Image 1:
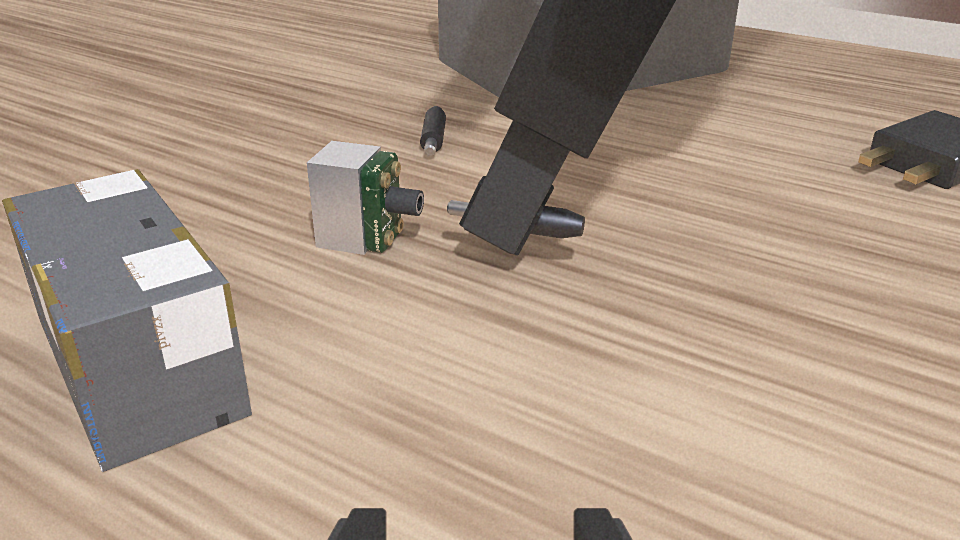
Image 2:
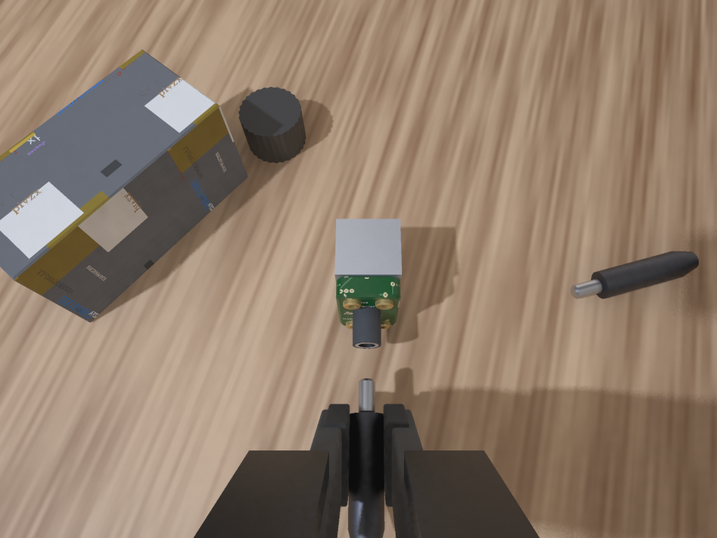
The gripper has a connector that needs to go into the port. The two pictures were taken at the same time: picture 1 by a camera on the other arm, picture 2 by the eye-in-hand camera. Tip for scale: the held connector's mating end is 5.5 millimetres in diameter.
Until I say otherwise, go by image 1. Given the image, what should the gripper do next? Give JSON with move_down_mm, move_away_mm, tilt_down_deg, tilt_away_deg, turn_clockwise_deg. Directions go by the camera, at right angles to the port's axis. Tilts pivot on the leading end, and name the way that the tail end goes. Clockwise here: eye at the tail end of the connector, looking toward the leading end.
{"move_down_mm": 0.1, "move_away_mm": 0.0, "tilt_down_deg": 0, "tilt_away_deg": 0, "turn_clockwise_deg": 0}
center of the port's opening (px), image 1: (419, 203)
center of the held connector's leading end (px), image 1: (448, 207)
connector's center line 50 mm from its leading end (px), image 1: (581, 226)
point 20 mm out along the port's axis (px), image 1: (470, 210)
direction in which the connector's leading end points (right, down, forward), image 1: [-0.96, -0.15, 0.24]
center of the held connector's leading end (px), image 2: (366, 379)
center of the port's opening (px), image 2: (366, 345)
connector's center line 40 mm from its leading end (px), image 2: (366, 515)
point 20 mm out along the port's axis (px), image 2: (366, 406)
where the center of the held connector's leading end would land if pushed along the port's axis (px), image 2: (366, 345)
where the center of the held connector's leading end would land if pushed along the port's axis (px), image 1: (419, 203)
